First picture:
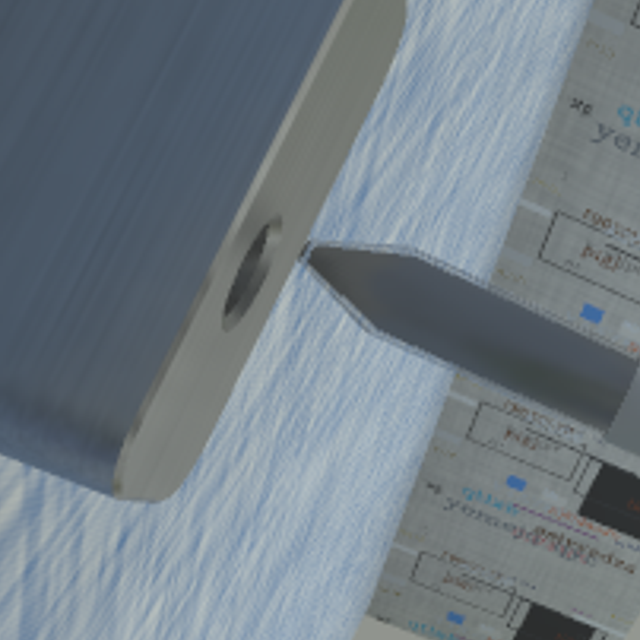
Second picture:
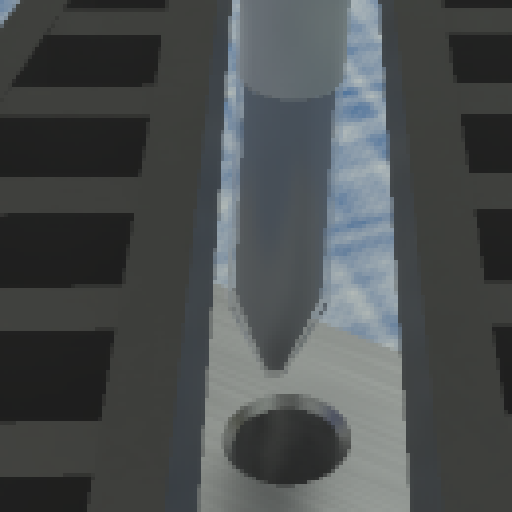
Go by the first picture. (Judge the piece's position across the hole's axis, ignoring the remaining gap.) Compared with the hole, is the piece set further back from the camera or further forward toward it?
Further back
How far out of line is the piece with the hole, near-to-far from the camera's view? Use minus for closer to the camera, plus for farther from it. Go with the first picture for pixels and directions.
+6 mm
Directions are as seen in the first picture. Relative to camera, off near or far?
Far
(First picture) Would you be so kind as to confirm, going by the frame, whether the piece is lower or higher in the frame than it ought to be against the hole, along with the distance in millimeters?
Higher, 4 mm
